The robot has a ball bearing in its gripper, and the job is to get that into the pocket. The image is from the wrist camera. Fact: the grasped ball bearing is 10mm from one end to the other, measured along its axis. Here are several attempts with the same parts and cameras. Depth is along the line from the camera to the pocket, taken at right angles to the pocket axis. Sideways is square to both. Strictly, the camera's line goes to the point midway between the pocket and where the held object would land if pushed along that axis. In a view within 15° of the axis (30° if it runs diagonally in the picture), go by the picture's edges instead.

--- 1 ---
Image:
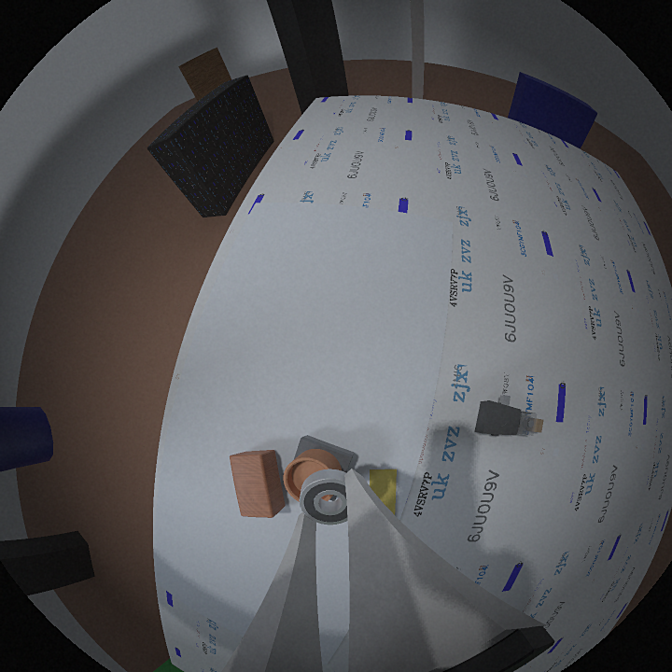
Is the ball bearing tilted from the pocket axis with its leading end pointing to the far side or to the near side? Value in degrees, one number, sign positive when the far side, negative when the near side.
-1

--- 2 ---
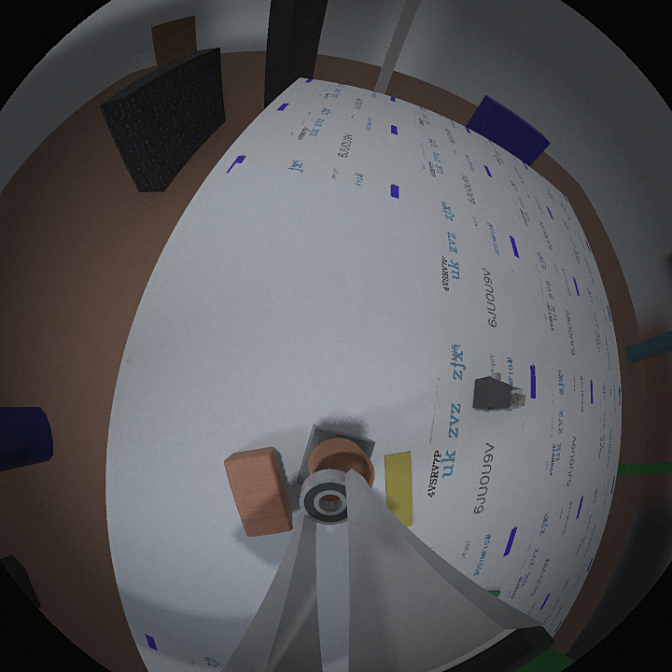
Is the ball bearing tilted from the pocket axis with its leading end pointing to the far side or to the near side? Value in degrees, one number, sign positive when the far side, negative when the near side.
-5

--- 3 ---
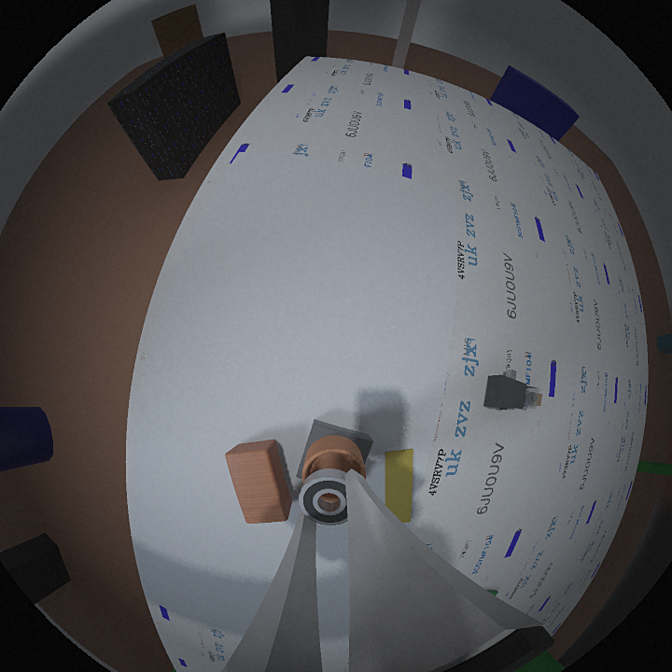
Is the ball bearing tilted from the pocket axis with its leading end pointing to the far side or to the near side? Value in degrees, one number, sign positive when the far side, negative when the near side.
+4

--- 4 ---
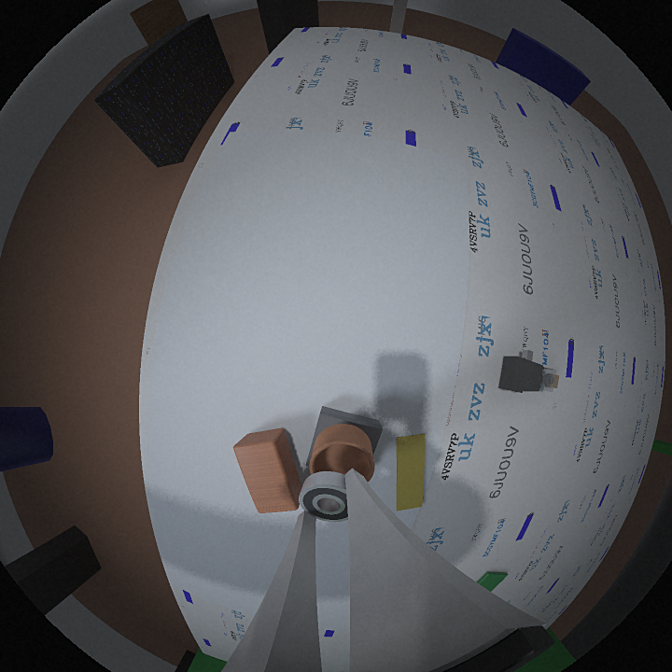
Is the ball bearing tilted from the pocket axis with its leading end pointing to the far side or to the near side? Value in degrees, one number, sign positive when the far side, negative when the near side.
-8

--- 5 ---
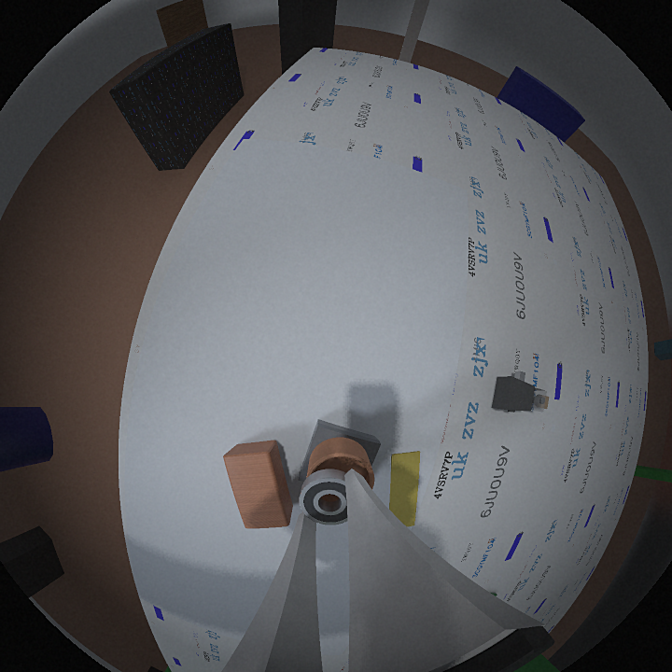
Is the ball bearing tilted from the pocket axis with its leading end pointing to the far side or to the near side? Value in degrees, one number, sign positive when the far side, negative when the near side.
+2
